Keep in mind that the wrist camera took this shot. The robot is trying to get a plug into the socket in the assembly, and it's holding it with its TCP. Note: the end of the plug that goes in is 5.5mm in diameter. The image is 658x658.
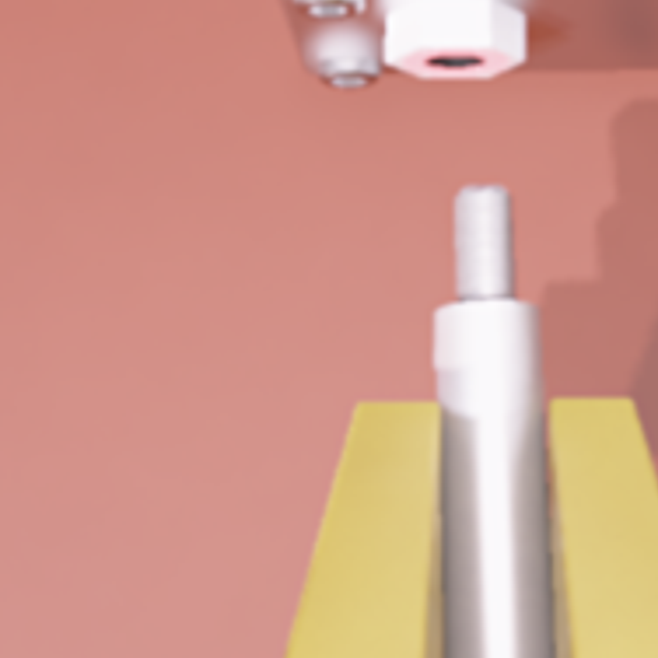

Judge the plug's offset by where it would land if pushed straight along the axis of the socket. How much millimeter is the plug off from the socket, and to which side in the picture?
2.6 mm to the right
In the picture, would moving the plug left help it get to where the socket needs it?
Yes
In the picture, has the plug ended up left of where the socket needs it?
No
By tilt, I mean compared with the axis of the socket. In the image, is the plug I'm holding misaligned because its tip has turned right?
No
